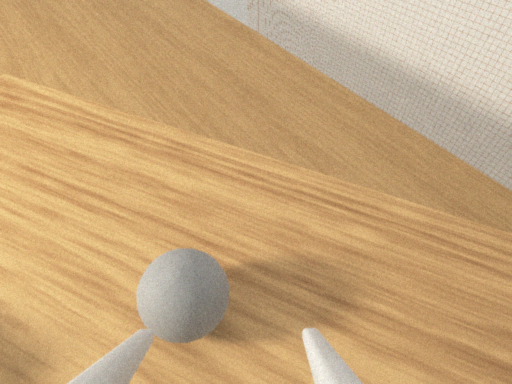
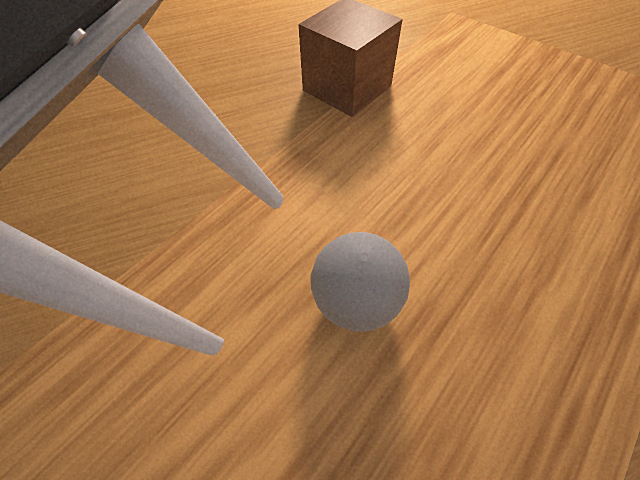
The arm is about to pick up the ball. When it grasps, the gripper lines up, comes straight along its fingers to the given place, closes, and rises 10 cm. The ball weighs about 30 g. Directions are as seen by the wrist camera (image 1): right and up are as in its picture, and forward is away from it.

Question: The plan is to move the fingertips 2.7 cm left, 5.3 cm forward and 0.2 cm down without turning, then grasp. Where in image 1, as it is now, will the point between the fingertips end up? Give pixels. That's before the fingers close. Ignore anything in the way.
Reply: [181, 293]

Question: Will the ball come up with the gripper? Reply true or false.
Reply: true
